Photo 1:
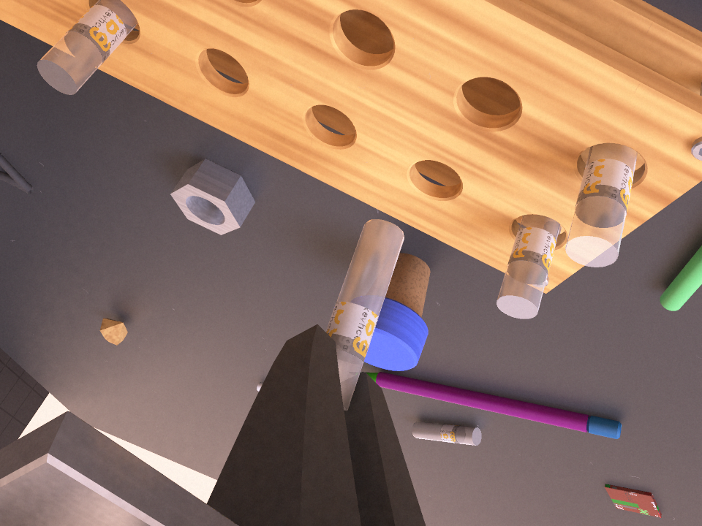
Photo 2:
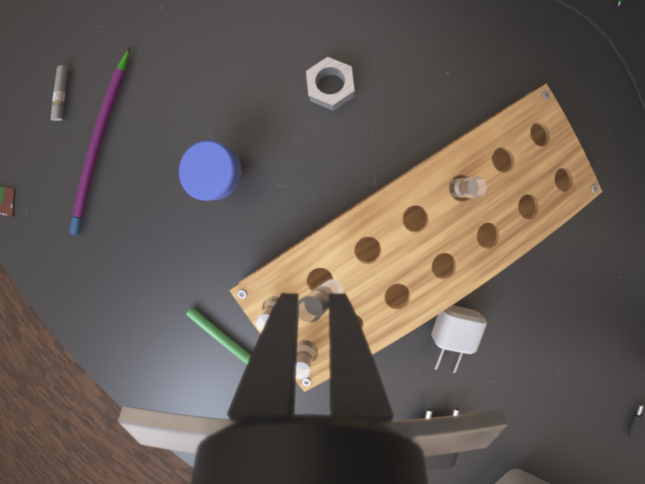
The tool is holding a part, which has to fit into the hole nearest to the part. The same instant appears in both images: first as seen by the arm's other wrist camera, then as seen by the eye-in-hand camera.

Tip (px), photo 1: (385, 228)
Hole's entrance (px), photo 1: (434, 181)
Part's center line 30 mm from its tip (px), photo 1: (344, 348)
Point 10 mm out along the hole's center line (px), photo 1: (422, 210)
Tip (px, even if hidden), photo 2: (333, 289)
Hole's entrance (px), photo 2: (320, 280)
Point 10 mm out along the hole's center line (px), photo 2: (318, 285)
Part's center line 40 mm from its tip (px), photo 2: (311, 307)
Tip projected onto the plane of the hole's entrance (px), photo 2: (334, 278)
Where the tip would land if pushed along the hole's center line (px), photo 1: (414, 161)

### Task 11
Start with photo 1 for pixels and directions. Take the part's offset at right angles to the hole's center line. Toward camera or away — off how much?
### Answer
4.0 mm toward the camera.

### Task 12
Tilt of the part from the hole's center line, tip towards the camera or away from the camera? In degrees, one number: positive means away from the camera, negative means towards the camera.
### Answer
-10

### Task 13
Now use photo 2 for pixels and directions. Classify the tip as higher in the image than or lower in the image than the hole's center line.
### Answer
Higher
